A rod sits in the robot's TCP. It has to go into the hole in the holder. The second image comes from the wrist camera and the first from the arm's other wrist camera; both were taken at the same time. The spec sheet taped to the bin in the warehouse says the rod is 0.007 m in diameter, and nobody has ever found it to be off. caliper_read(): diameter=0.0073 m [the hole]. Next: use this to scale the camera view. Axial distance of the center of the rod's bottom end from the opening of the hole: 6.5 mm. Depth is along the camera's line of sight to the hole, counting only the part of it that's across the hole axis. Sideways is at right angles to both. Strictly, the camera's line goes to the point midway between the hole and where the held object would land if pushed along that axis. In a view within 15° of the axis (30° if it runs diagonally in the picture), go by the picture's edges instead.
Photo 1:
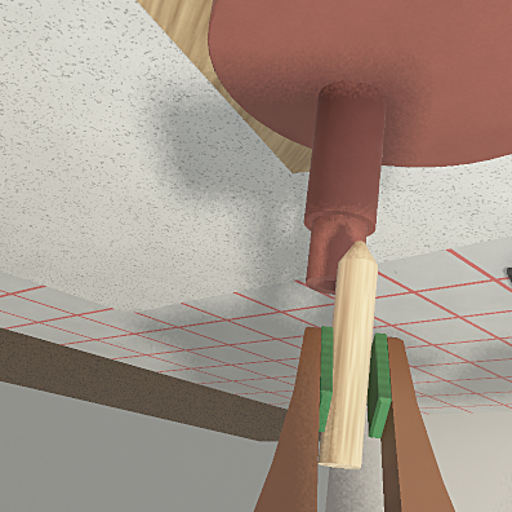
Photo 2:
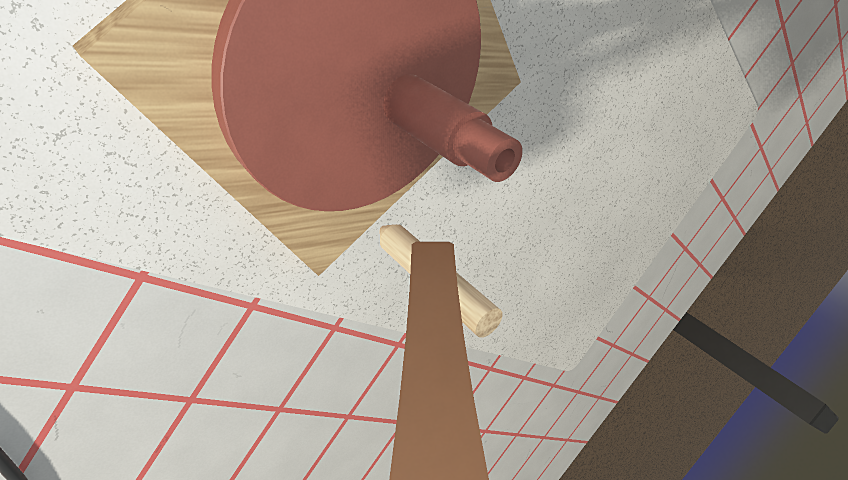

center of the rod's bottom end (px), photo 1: [360, 243]
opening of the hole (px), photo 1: [333, 285]
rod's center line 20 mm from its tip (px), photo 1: [349, 353]
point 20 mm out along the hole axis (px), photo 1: [325, 370]
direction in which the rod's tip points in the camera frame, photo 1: [0.09, -0.95, 0.29]
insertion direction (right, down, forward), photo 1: [0.09, -0.95, 0.29]
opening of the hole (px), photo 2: [505, 160]
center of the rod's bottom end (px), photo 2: [382, 228]
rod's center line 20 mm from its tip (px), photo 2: [432, 273]
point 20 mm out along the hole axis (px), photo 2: [557, 192]
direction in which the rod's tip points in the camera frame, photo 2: [-0.59, -0.49, 0.64]
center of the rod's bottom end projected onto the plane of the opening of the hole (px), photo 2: [368, 215]
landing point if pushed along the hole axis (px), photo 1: [363, 208]
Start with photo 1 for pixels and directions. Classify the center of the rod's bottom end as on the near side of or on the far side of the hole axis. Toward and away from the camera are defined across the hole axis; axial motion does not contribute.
near side
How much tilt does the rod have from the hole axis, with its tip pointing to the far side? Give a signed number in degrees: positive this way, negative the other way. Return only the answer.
0
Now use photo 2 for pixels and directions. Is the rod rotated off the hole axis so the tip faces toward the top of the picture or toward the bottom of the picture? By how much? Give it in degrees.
0 deg
